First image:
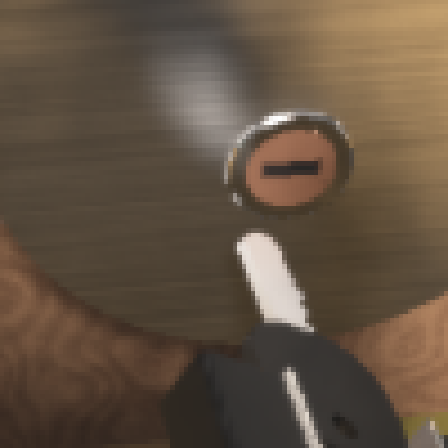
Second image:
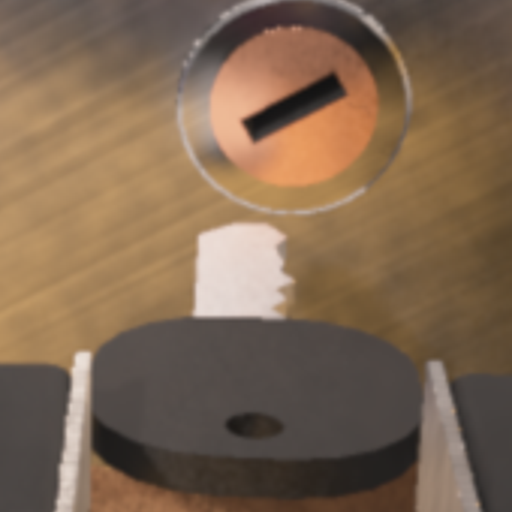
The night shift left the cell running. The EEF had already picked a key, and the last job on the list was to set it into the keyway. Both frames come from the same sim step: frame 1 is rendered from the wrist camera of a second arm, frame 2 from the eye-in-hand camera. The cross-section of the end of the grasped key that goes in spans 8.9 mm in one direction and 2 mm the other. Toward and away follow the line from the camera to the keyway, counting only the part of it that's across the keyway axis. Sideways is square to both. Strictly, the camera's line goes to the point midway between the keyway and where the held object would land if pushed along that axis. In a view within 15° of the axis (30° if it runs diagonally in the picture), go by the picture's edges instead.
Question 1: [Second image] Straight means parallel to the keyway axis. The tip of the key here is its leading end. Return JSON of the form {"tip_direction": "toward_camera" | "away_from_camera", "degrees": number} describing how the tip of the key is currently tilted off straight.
{"tip_direction": "away_from_camera", "degrees": 2}
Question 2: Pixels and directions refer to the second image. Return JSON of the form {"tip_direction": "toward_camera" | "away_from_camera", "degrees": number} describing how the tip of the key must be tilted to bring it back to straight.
{"tip_direction": "toward_camera", "degrees": 2}
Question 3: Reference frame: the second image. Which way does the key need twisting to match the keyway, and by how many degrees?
Counterclockwise, 30°
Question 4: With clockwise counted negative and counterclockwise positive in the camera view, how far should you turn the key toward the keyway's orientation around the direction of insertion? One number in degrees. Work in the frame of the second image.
+30°
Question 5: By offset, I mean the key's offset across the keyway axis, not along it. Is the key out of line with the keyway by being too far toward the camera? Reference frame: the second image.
No
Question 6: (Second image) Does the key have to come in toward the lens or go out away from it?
in
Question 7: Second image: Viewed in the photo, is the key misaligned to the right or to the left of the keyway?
Left
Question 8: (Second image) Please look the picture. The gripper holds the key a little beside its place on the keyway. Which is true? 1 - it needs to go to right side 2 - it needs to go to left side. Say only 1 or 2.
1
